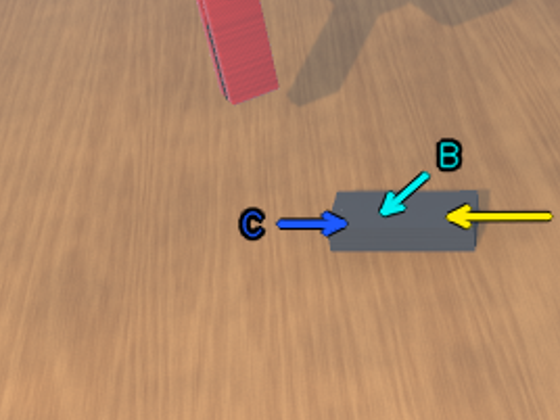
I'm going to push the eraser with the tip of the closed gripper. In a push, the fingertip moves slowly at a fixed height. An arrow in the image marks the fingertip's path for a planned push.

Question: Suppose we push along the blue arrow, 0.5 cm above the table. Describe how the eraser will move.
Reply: It slides along with almost no turn.

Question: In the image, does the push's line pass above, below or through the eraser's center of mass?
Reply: Through it

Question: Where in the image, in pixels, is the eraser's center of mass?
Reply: (405, 220)

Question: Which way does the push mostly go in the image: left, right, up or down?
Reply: right

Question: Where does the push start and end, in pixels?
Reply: From (280, 223) to (342, 223)
